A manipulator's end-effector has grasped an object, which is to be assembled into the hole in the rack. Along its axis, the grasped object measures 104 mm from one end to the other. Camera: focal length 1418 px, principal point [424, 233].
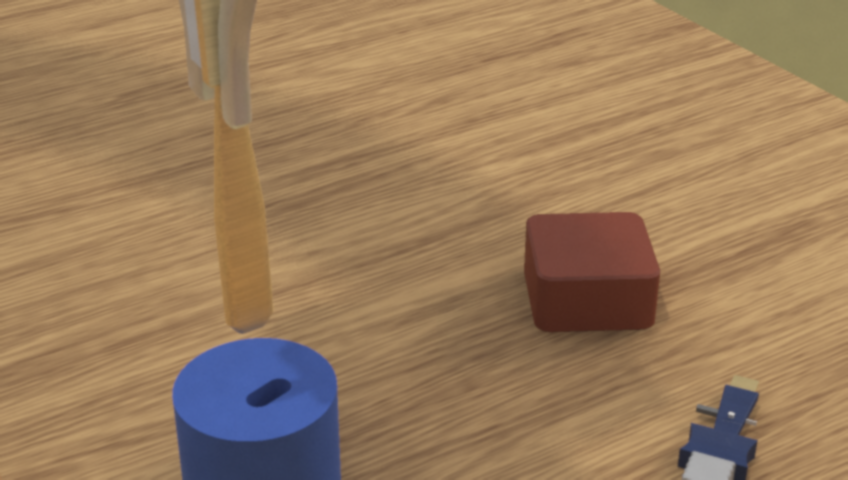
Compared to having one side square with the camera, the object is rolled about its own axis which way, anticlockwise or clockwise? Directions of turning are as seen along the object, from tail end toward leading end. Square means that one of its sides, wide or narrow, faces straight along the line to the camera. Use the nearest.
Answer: anticlockwise
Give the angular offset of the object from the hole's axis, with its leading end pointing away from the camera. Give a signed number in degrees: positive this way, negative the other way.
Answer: 1
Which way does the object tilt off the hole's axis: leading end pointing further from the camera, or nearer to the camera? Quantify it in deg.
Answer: further, 1 deg
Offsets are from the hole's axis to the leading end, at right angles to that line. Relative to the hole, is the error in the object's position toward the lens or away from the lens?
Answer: Toward the lens
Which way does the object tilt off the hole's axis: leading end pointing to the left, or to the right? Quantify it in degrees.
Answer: right, 1 deg
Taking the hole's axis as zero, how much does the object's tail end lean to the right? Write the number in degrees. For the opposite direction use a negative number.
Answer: -1
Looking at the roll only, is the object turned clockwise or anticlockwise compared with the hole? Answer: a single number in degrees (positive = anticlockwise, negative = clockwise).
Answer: -16
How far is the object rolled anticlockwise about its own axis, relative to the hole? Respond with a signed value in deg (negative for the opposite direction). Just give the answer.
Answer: -16
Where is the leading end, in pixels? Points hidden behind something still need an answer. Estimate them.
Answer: [250, 326]
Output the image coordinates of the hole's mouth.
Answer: [268, 392]
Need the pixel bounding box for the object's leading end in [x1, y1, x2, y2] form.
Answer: [236, 319, 265, 333]
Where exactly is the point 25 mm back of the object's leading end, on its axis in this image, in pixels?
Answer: [243, 254]
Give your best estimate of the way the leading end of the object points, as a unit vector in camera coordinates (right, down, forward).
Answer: [0.01, 0.83, 0.56]
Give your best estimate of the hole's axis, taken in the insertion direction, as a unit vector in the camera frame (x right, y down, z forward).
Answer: [0.00, 0.84, 0.54]
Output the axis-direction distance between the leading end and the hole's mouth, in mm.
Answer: 26.8 mm
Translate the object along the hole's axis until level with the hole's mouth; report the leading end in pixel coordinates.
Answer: [256, 401]
